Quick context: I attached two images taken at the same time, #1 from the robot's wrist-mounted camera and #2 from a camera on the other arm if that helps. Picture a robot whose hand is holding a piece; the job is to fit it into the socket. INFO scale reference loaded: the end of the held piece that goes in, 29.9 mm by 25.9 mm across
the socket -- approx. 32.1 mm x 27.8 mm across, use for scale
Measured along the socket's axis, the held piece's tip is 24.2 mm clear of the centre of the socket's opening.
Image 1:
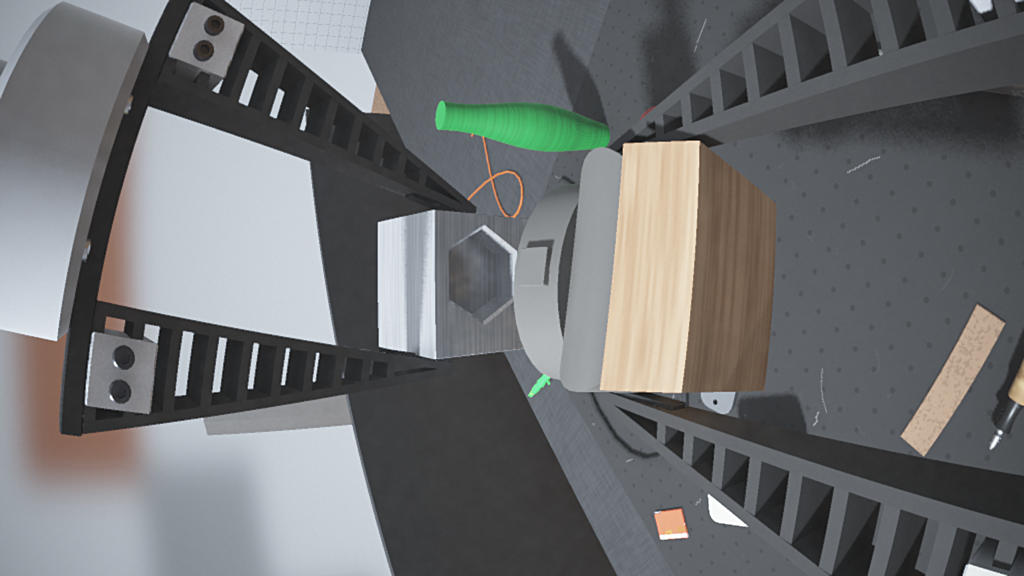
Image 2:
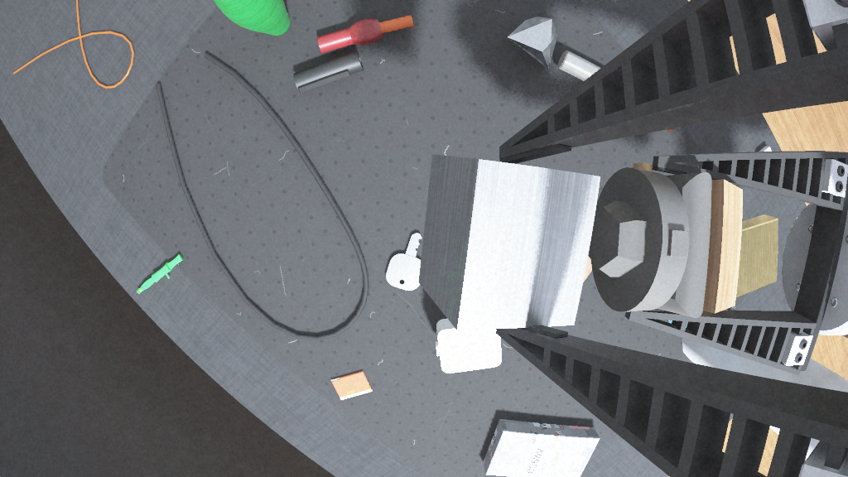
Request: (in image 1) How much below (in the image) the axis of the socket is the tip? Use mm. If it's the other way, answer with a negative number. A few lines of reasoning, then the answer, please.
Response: Tip at (542, 281), socket at (484, 274)
Gap along the axis ≈ 24.2 mm
Pushed straight in, it lands at (493, 281)
Its miss has a component of 6.9 px toward the bottom of the picture
Scale that way ≈ 2.91 px/mm
Offset = 6.9 / 2.91 = 2.4 mm
Final answer: +2.4

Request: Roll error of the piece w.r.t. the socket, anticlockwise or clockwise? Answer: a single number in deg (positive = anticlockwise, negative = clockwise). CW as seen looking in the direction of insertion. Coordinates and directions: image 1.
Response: -10

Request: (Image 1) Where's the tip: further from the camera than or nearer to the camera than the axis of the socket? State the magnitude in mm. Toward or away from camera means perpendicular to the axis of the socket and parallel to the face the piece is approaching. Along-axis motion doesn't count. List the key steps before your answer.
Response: Image 1: tip at (542, 281), socket at (484, 274)
Image 2: tip at (601, 238), socket at (556, 230)
Let g be the gap along the axis, d the offset away from image 1's camera, and s the offset downward in image 1
s ≈ 2.4 mm
In image 1 it looks 17.8 mm out along the axis: 0.61 g + 0.79 d - 0.01 s = 17.8
In image 2 it looks 17.9 mm out along the axis: 0.83 g - 0.54 d - 0.09 s = 17.9
Solving: g = 24.3 mm, d = 3.8 mm
Final answer: further, 3.8 mm

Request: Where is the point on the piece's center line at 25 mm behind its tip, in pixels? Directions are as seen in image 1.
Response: (604, 281)

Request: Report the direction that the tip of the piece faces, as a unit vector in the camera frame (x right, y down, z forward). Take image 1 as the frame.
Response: [-0.65, -0.01, 0.76]

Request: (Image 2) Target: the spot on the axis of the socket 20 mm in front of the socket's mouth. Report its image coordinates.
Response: (600, 233)

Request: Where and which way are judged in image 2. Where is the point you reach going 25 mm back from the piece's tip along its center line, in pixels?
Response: (645, 241)

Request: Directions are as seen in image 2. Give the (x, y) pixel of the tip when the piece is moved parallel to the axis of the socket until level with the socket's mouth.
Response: (549, 234)

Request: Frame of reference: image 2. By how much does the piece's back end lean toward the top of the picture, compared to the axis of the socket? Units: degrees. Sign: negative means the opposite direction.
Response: 0
